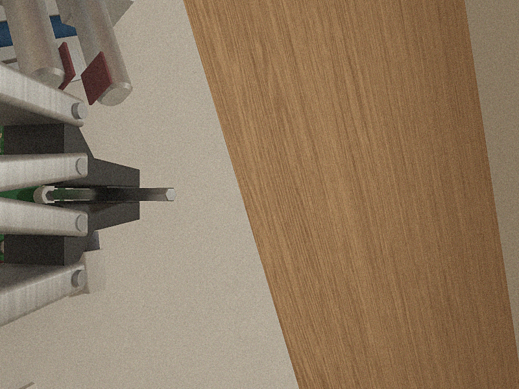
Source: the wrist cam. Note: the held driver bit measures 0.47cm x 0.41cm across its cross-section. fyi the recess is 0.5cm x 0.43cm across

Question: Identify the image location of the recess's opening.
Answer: [51, 195]
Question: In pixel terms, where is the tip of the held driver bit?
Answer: [56, 194]
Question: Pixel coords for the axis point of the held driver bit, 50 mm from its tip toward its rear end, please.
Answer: [128, 194]
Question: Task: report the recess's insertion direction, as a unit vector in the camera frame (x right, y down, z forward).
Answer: [-0.78, 0.05, 0.63]
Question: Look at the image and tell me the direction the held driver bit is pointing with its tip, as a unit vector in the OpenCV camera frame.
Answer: [-0.76, 0.00, 0.65]
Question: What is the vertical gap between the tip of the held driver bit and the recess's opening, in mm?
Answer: 7 mm
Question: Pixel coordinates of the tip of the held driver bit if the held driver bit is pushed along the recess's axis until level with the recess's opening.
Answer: [48, 195]
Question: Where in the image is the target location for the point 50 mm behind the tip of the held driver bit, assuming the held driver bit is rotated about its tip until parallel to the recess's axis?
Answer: [131, 186]
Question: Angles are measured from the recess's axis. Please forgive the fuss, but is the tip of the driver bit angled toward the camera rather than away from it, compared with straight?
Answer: No
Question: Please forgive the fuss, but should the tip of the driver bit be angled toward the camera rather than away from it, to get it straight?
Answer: Yes
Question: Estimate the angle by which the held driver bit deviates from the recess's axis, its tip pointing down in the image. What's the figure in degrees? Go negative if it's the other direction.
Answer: -3
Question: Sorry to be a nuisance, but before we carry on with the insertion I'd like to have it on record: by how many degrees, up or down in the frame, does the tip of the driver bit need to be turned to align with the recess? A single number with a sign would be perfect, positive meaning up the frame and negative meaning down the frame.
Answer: -3°
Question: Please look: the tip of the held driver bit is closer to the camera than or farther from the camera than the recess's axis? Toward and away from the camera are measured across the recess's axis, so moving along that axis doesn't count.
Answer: closer
